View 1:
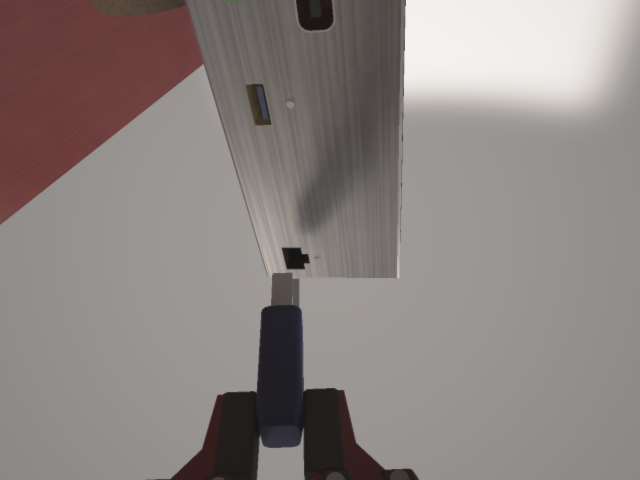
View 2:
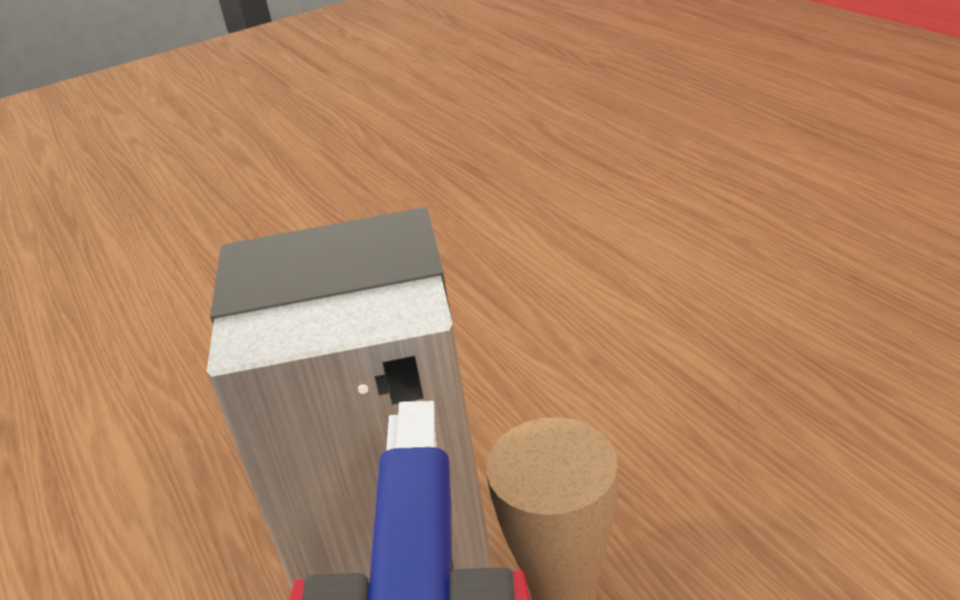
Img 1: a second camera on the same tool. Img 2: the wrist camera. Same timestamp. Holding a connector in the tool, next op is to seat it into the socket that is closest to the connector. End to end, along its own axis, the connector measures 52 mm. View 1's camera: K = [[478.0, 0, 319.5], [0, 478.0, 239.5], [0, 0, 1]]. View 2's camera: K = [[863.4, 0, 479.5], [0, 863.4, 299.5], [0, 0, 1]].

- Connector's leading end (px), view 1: (283, 283)
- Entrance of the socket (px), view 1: (293, 258)
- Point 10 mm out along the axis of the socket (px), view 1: (289, 280)
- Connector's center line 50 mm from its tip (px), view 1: (280, 431)
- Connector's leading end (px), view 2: (418, 422)
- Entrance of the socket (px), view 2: (403, 380)
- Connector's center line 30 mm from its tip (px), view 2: (413, 546)
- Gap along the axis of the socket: 12.0 mm
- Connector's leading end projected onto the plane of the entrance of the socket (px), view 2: (412, 383)
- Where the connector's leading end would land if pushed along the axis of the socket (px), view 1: (288, 256)
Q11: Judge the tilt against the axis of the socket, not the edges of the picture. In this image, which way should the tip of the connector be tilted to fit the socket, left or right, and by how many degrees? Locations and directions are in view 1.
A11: Right, 7.4 degrees
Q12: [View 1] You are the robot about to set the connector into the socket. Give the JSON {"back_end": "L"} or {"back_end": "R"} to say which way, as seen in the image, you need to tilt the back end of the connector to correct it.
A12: {"back_end": "L"}
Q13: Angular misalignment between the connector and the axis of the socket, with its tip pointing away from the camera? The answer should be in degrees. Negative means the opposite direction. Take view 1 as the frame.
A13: +2.1
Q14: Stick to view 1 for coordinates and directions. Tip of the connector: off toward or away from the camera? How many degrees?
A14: Away, 2.1°
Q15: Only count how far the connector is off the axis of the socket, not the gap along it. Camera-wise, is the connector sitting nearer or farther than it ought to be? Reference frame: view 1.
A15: nearer
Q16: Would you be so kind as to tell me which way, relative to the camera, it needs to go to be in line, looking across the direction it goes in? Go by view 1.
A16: Away from the camera
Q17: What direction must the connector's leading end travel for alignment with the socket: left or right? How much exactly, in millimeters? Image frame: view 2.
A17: Left, 1.7 mm
